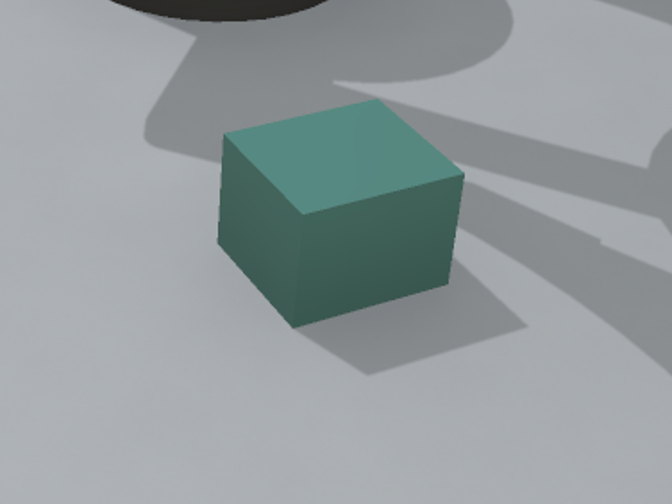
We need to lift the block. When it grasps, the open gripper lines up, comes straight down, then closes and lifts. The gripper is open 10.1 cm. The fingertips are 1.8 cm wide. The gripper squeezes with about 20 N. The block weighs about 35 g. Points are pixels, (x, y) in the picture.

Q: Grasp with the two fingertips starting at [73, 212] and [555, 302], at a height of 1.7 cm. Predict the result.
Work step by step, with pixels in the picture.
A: Way in: clear.
The fingers overlap it by 1.1 cm from their tips.
They meet a corner or a slope.
That's too steep for friction to hold.
Answer: It slips out as the fingers close.
